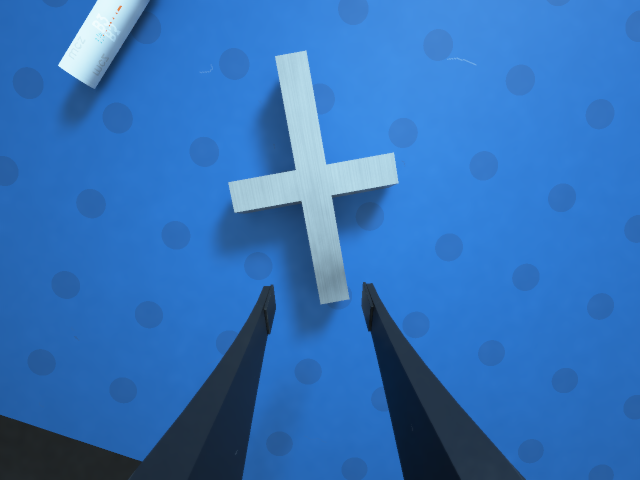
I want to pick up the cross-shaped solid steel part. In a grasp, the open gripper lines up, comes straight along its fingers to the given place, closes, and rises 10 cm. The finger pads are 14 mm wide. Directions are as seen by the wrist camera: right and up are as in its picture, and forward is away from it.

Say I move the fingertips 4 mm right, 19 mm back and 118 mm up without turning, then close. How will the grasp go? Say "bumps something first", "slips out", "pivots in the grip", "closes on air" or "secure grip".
closes on air

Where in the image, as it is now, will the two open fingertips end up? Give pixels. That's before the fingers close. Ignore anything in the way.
(274, 14) and (378, 13)

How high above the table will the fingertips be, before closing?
53 mm

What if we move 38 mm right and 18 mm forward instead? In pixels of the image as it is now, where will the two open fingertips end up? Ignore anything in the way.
(349, 288) and (423, 286)

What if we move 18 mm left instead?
(236, 295) and (323, 293)

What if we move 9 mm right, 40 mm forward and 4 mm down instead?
(301, 287) and (365, 286)

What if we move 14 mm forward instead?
(279, 289) and (357, 287)

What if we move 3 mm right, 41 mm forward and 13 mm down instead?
(291, 301) and (355, 299)

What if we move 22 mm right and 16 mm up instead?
(319, 262) and (406, 260)
